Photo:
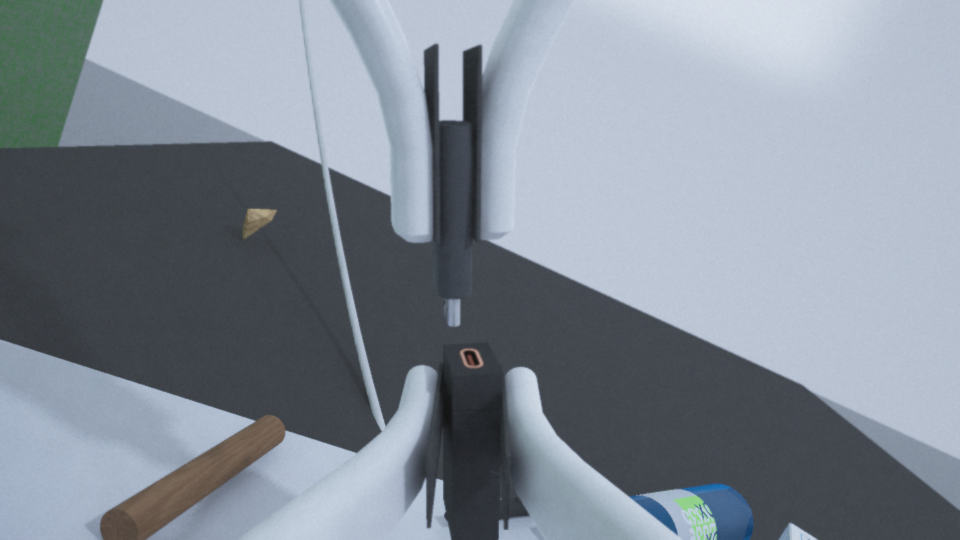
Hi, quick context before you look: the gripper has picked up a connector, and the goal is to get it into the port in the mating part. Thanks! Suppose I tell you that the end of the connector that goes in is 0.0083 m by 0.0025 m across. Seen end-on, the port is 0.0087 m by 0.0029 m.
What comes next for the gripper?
Swing the connector's tail end 3 degrees further from the camera, pivoting on its tip. Shift the connector 4.4 mm to the right. Then slide it straight in.

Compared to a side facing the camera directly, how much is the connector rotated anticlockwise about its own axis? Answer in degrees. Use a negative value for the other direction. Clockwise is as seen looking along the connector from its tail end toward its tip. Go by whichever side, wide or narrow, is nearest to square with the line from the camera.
10

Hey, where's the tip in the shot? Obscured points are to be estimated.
[451, 319]

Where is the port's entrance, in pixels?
[471, 358]

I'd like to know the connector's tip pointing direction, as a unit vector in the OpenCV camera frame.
[-0.02, 0.95, 0.32]

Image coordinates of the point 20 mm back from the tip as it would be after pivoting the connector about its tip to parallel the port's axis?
[451, 229]

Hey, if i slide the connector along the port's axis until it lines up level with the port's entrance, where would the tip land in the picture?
[451, 358]
